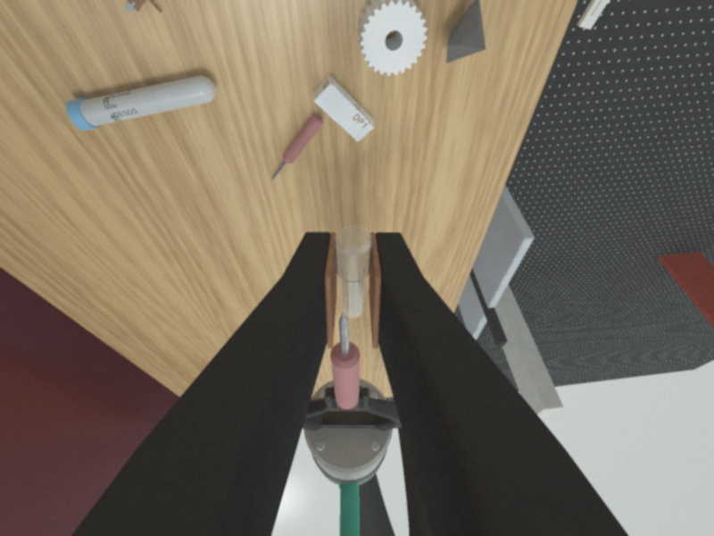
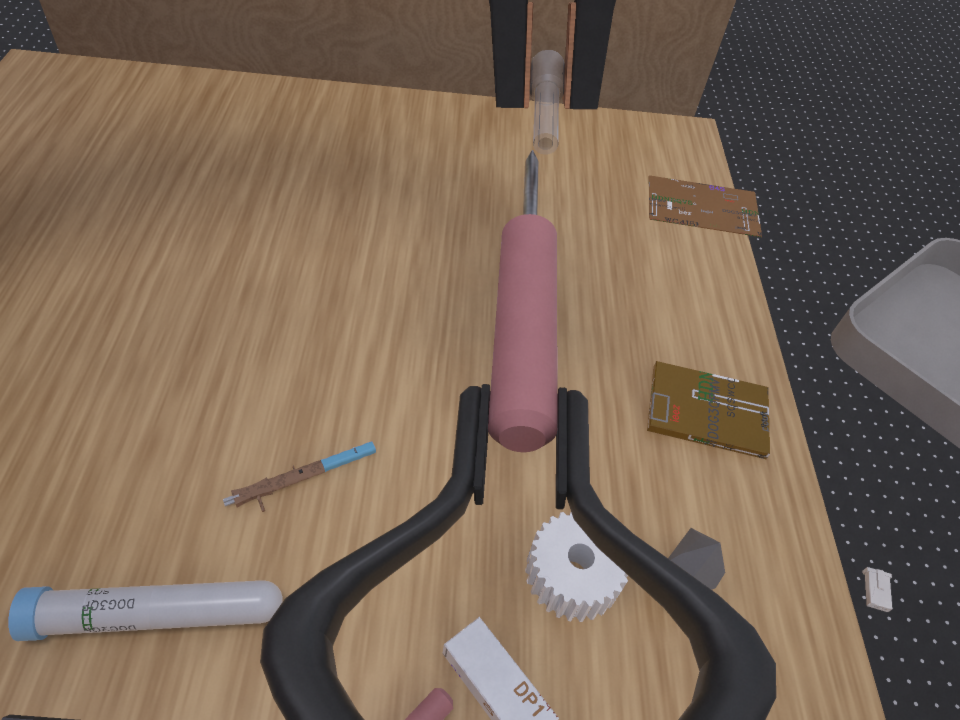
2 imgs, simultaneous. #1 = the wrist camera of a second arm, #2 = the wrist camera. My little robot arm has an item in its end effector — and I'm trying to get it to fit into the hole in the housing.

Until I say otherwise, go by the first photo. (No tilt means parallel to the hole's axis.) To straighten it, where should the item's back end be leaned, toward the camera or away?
It should be leaned away from the camera.

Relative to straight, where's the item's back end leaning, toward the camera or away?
It's leaning toward the camera.

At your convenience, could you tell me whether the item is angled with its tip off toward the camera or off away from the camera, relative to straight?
Away

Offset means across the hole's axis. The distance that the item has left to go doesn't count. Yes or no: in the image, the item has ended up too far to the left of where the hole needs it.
Yes

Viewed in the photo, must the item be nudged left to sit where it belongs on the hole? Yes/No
No
